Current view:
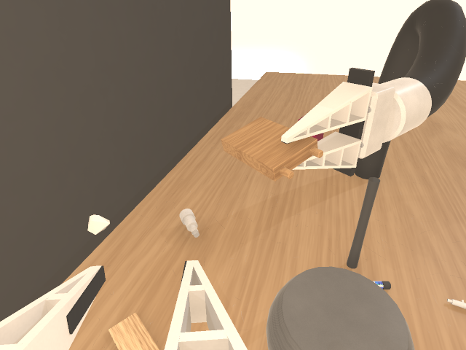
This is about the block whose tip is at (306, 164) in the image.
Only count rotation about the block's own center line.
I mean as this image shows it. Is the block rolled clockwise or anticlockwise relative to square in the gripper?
anticlockwise
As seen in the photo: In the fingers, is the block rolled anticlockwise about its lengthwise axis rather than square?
yes
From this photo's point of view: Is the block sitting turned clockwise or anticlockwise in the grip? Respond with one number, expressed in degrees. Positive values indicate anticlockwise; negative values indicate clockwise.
13
